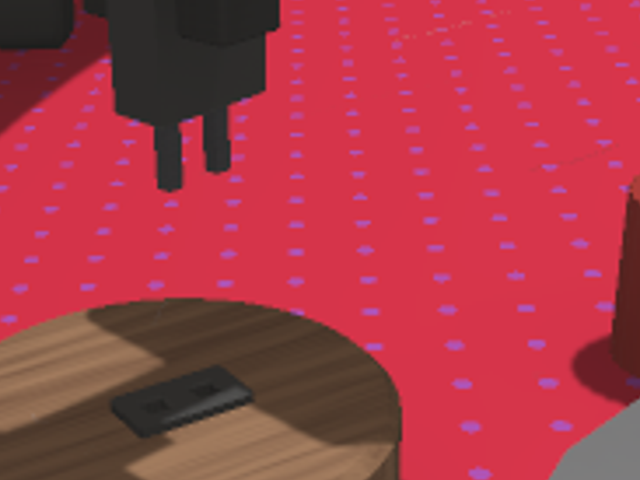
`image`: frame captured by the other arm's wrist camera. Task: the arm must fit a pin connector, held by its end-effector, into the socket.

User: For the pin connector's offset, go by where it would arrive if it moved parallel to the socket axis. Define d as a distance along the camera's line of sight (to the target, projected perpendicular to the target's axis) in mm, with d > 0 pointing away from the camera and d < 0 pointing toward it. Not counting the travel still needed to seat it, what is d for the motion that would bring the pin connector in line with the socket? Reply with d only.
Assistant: 4
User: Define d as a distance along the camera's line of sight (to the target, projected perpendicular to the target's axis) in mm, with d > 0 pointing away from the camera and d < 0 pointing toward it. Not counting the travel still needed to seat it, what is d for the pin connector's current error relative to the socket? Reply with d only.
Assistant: -4
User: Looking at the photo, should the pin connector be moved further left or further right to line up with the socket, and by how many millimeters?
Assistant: Further left, 3 mm
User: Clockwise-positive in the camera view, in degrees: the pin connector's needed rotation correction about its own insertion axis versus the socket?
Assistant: 12°
